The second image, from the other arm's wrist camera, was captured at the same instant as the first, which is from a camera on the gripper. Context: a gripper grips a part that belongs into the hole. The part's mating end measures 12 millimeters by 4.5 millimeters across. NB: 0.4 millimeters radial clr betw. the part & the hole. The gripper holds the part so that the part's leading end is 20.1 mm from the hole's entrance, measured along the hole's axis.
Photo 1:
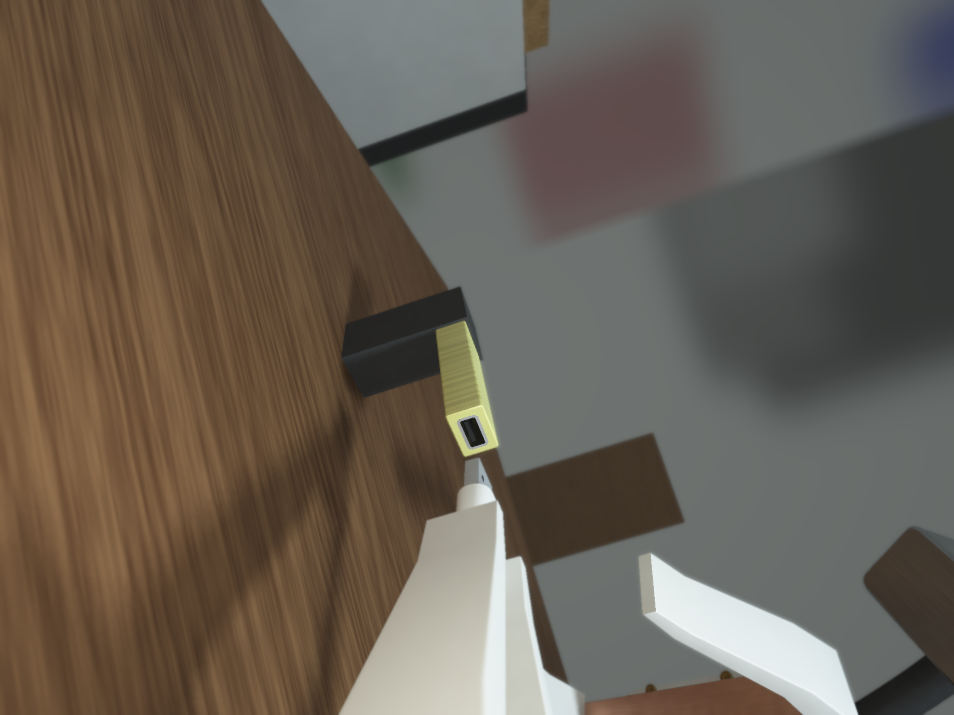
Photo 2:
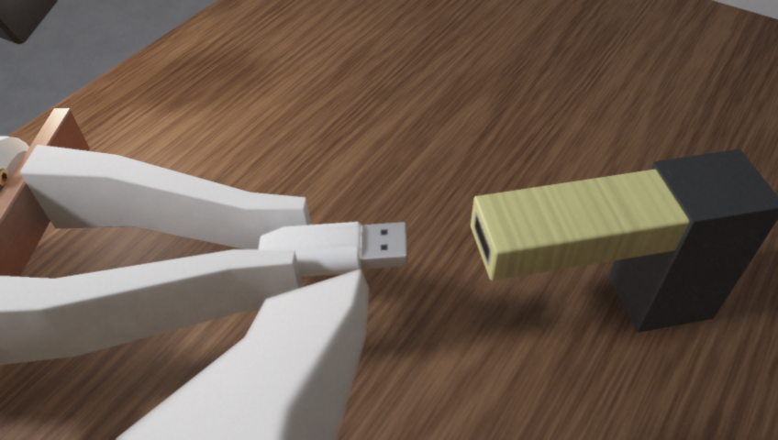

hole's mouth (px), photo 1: (472, 432)
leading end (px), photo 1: (478, 474)
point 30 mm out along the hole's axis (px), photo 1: (485, 505)
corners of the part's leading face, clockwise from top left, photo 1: (464, 460), (479, 456), (492, 487), (478, 490)
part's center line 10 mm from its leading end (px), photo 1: (478, 497)
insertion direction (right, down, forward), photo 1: [-0.13, -0.58, 0.81]
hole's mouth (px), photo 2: (482, 238)
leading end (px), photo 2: (406, 243)
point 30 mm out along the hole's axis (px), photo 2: (371, 256)
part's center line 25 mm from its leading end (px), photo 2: (313, 250)
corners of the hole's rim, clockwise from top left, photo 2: (476, 214), (490, 250), (488, 263), (474, 227)
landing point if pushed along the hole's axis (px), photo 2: (479, 232)
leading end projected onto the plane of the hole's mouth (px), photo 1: (470, 428)

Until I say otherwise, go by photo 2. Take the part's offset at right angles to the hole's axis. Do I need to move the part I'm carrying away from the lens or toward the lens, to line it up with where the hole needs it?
I need to move it toward the lens.

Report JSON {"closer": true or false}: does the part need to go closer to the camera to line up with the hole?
{"closer": true}

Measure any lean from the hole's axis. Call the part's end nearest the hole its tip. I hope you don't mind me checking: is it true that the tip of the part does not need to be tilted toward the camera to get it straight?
Yes

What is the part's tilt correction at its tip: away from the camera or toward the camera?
The tip needs 10° away from the camera.

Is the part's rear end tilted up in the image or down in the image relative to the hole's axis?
up

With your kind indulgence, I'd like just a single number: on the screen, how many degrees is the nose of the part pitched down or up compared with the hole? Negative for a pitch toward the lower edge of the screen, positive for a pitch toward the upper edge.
-5°
